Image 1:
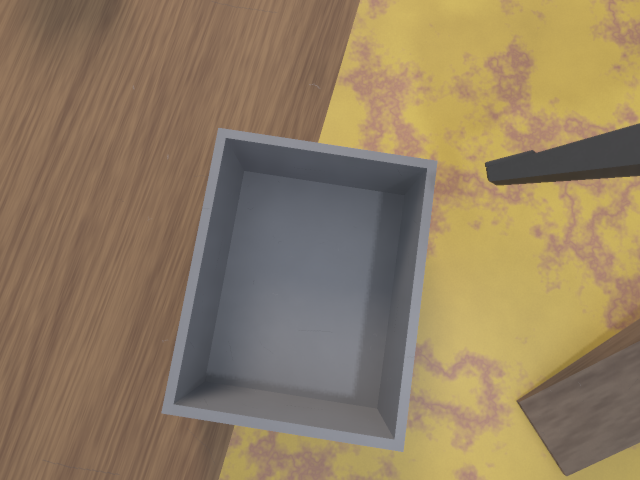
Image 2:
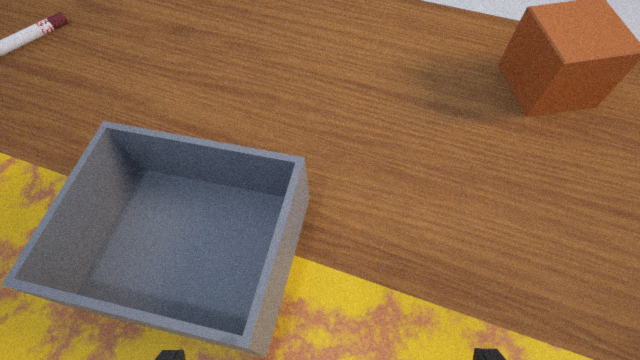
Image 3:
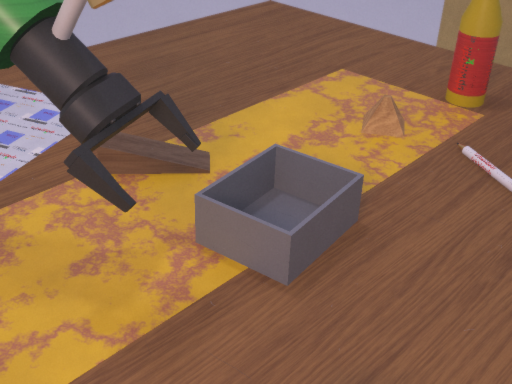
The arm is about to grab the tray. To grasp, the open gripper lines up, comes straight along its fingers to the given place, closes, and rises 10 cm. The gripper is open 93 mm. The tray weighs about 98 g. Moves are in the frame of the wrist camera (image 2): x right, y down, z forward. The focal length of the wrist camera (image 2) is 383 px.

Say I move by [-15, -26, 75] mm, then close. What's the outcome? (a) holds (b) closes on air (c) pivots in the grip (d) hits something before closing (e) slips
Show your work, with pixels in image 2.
Open fingertips: [207, 242] and [386, 240]
Their height above the table: 30 mm
Way in: clear.
The fingers overlap it by 34 mm from their tips.
Width at the pads: 7 mm
Once gripped, the pads press on it head-on.
Weight: about 98 g
Center of mass: [185, 238]
The pads can hold that.
Answer: a

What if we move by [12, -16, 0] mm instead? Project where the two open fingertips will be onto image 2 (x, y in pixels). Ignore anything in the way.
[223, 309] and [510, 307]
